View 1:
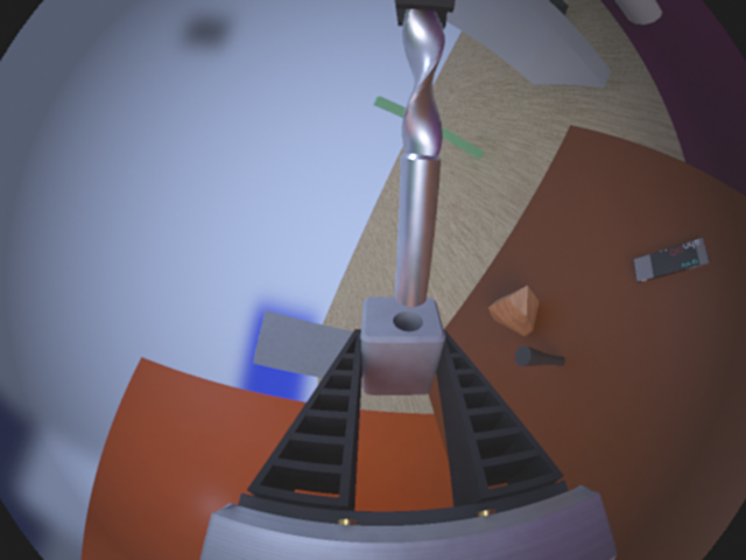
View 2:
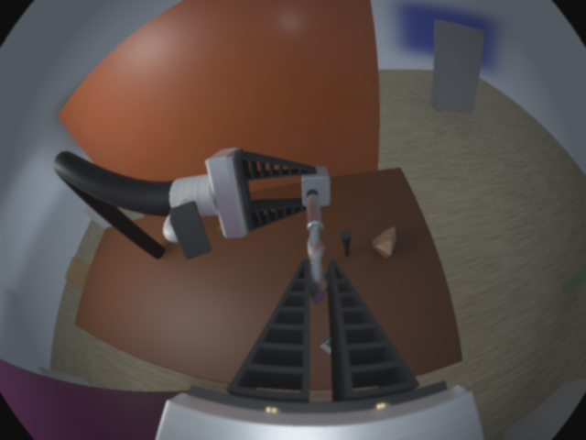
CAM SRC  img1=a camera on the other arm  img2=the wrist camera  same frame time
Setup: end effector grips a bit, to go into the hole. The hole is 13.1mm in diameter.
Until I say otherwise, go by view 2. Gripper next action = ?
It's lined up and straight, so slide it straight in.
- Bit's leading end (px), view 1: [410, 299]
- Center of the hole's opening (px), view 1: [408, 321]
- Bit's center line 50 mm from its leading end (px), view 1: [420, 172]
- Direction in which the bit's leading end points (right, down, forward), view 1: [0.00, 0.84, 0.54]
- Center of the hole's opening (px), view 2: [312, 194]
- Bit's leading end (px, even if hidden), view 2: [312, 199]
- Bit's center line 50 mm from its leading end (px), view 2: [314, 224]
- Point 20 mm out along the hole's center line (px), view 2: [313, 202]
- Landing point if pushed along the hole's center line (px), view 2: [312, 194]
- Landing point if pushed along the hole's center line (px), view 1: [408, 321]
